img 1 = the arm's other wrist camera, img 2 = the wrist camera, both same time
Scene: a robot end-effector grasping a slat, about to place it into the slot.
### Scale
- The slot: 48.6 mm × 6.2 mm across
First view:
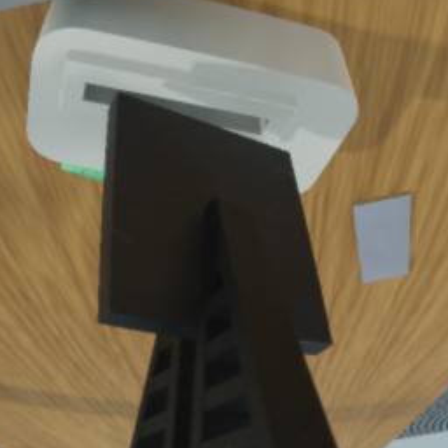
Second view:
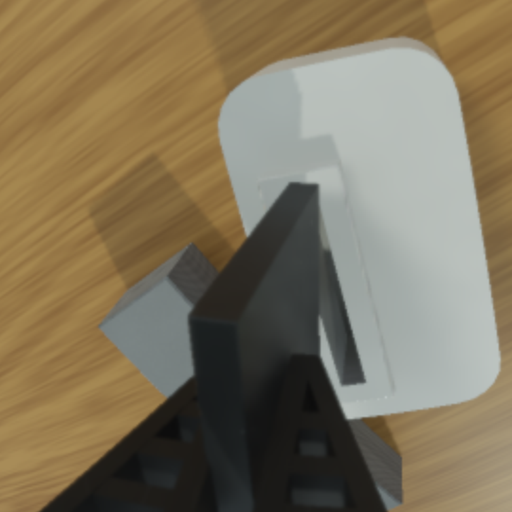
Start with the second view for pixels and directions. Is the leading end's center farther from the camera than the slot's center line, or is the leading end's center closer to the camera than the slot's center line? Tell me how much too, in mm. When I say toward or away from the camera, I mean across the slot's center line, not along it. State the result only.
4.6 mm closer
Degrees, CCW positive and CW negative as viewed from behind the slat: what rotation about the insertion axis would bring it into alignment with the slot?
13.1°
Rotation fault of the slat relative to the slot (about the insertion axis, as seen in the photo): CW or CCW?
CW
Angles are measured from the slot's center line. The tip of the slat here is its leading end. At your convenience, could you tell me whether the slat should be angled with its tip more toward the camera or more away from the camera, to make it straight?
Toward
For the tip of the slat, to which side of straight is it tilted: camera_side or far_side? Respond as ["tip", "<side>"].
["tip", "far_side"]
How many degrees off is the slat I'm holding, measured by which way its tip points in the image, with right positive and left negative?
3.2°
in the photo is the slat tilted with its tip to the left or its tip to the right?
right
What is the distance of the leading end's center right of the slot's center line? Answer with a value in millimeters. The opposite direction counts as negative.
-5.1
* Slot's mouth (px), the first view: (177, 109)
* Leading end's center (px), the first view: (204, 130)
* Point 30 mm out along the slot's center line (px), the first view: (174, 204)
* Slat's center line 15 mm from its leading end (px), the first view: (208, 177)
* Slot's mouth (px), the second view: (329, 299)
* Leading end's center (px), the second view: (305, 295)
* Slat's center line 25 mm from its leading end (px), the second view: (279, 360)
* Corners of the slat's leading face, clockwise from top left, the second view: (290, 181), (319, 183), (320, 391), (295, 388)
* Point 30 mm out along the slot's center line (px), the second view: (313, 382)
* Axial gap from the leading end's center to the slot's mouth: 8.3 mm
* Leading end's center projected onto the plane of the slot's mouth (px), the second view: (310, 276)
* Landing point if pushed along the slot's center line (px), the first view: (203, 107)
